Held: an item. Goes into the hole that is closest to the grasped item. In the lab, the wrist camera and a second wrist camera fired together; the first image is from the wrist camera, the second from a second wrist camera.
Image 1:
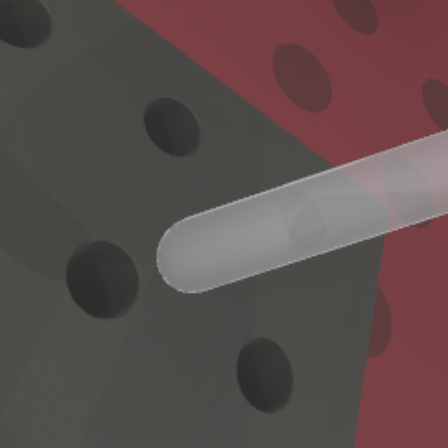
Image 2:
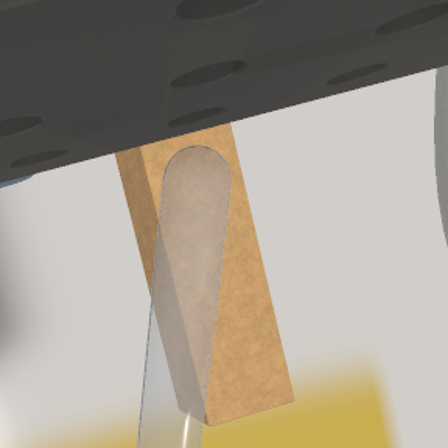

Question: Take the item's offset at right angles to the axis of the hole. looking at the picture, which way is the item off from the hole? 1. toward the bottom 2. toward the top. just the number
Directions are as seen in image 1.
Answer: 1

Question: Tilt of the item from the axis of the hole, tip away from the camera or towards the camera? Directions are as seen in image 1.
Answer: Towards

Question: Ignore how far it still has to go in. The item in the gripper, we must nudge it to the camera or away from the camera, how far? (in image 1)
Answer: To the camera, 2 mm.
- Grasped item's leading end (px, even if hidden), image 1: [164, 264]
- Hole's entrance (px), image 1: [105, 277]
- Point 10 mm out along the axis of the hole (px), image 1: [147, 249]
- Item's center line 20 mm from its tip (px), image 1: [294, 221]
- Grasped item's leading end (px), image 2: [200, 146]
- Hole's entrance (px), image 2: [207, 75]
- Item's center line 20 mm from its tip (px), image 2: [186, 281]
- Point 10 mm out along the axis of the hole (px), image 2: [223, 144]
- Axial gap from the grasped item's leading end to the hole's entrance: 9 mm
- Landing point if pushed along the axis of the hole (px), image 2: [185, 81]
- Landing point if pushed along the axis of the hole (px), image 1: [124, 289]

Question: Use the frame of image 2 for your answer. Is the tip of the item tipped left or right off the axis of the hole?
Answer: Right

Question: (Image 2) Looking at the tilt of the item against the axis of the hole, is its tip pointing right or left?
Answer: Right
